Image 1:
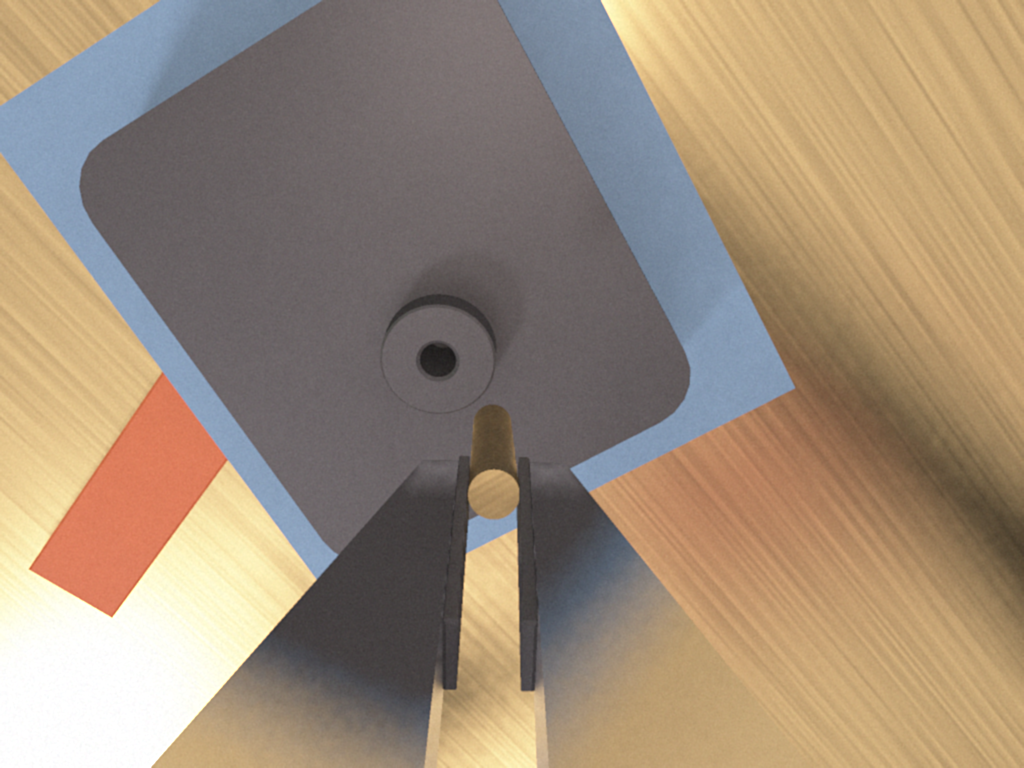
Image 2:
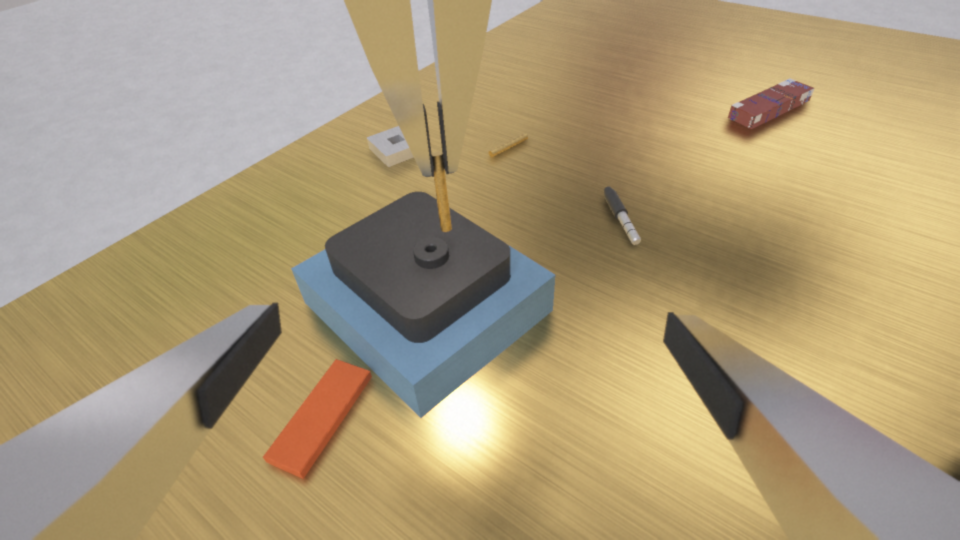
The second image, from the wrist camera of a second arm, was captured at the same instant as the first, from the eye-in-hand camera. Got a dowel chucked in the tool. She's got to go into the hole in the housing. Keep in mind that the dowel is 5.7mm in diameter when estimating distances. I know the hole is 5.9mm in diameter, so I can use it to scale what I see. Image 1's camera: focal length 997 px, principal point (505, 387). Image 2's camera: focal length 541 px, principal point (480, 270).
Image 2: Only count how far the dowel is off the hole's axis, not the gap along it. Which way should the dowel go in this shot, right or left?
It should go left.
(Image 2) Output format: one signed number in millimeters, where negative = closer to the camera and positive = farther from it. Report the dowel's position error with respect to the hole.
-3.7
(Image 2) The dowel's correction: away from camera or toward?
Away from the camera.
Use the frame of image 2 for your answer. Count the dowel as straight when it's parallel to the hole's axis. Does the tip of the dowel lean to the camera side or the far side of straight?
It leans to the camera side, by 12°.
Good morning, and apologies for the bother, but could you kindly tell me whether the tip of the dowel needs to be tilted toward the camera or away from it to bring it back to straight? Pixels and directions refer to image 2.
Away
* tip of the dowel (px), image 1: (492, 422)
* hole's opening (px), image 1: (437, 361)
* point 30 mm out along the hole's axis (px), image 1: (423, 436)
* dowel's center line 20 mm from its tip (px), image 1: (492, 453)
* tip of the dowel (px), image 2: (446, 229)
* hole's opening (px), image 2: (430, 248)
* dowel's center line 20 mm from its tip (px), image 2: (441, 193)
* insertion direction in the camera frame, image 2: [0.05, 0.72, 0.70]
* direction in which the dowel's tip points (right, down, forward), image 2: [0.08, 0.84, 0.54]
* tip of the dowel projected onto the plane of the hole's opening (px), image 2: (448, 250)
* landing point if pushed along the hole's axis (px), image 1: (493, 387)
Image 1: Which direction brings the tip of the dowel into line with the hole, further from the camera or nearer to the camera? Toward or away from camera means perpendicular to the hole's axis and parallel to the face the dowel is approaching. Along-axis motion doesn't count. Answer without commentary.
nearer
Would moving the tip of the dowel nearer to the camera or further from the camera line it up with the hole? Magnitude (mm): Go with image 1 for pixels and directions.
3.6 mm nearer
